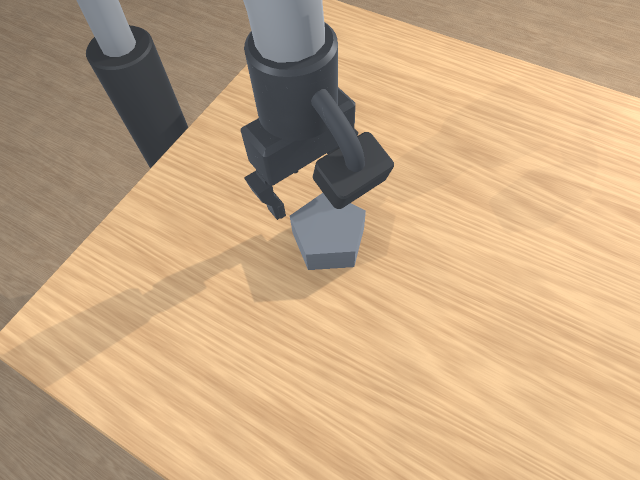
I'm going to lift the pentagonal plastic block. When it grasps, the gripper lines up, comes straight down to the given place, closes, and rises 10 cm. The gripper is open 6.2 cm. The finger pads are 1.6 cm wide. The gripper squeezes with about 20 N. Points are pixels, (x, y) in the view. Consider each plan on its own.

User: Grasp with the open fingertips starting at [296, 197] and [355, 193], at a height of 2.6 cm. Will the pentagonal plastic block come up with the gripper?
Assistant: No.

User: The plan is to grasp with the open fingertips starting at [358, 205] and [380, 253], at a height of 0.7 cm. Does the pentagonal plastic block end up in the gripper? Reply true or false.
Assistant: false

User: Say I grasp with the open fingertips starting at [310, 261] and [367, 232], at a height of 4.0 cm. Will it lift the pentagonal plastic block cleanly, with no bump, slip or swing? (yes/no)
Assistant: no
